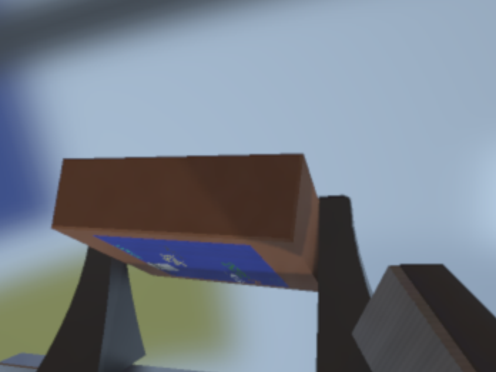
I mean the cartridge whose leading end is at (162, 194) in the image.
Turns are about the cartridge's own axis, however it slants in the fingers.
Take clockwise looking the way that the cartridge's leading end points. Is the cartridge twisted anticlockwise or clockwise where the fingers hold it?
Anticlockwise
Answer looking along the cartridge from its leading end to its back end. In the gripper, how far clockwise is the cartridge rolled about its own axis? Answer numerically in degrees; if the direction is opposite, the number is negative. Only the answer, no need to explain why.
5
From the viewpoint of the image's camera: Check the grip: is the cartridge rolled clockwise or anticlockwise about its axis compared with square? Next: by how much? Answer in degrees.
Clockwise, 5°
